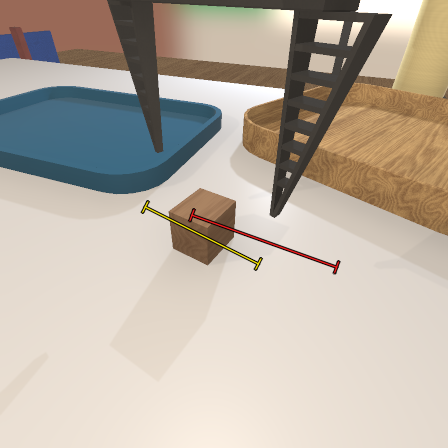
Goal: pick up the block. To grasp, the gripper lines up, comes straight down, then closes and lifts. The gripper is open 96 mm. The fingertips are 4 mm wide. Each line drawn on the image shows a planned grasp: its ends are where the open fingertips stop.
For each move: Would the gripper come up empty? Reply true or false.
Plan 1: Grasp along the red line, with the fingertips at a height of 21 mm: true
